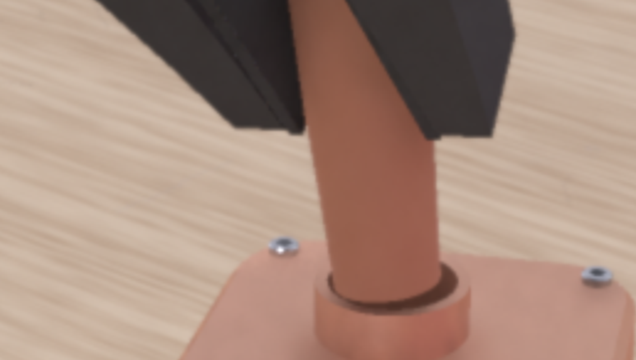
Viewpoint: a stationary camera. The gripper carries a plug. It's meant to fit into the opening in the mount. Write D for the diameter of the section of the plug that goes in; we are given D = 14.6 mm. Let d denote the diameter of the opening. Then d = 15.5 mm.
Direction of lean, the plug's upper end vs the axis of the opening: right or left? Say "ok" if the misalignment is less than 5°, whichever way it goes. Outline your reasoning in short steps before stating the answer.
Leading end at [387, 279]
30 mm back along its center line: [361, 36]
If it were straight, that would be at [390, 40]
The difference has a component of 29.8 px left
At about 8.89 px/mm, that's 29.8 / 8.89 = 3.4 mm
Its upper end leans asin(3.4 / 30) = 7° that way, so its leading end points right
Answer: left

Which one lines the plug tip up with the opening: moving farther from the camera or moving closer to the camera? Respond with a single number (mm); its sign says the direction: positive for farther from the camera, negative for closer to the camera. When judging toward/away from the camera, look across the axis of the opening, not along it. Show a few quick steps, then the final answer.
Leading end at [387, 279], opening at [392, 280]
Gap along the axis ≈ 0.9 mm
Pushed straight in, it lands at [387, 287]
Its miss has a component of 6.9 px closer to the camera
Scale that way ≈ 3.81 px/mm
Offset = 6.9 / 3.81 = 1.8 mm
Answer: 1.8
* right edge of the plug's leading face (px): [440, 274]
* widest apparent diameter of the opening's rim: 131 px
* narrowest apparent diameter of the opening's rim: 58 px
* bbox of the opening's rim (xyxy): [327, 251, 458, 310]
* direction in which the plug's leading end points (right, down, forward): [0.08, 0.94, 0.32]
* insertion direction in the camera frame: [-0.04, 0.93, 0.37]
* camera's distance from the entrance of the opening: 26.8 cm
